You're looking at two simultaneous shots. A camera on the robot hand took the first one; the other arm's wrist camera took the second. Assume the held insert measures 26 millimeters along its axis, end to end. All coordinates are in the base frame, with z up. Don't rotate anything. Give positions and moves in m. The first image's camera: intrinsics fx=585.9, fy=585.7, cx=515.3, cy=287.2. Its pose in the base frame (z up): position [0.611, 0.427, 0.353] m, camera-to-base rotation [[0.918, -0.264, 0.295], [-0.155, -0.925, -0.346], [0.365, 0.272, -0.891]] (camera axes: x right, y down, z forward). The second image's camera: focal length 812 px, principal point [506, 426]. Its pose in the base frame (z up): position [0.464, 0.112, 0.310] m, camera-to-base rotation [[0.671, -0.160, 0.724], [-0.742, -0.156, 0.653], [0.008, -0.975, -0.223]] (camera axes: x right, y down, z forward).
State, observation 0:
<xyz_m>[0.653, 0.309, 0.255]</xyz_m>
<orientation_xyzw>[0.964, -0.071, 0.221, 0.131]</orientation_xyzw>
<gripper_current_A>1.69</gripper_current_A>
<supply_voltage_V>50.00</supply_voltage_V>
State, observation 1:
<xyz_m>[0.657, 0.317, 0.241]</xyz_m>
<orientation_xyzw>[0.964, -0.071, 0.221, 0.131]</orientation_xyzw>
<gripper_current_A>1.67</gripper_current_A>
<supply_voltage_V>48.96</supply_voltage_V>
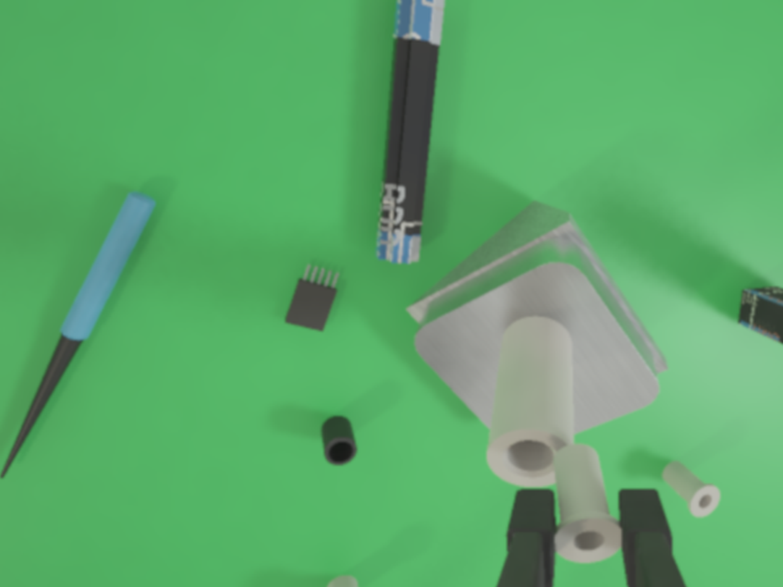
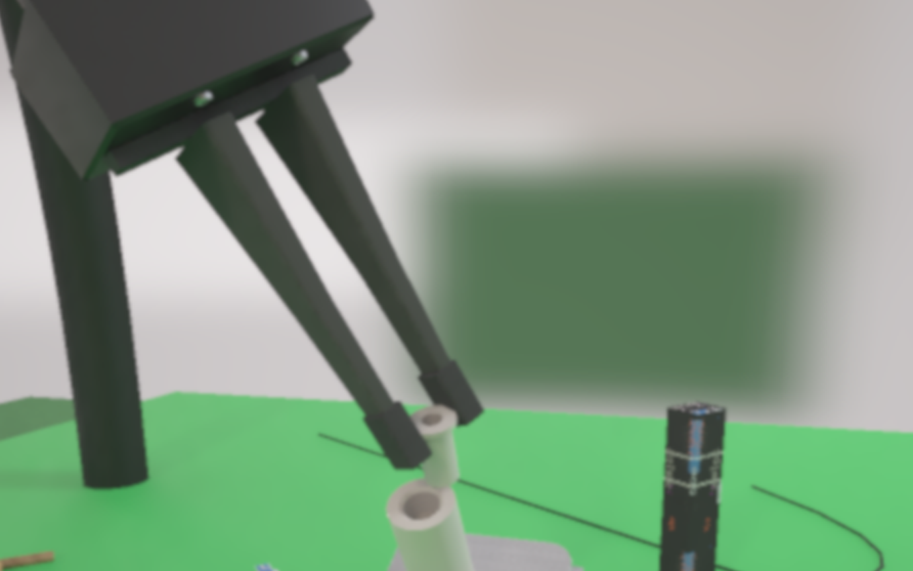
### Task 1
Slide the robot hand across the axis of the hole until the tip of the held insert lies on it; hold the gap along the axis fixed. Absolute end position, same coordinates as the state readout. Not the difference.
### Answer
[0.645, 0.316, 0.235]

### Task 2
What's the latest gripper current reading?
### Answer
1.67 A

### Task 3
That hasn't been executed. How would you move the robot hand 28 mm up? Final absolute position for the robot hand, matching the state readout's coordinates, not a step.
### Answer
[0.657, 0.317, 0.269]
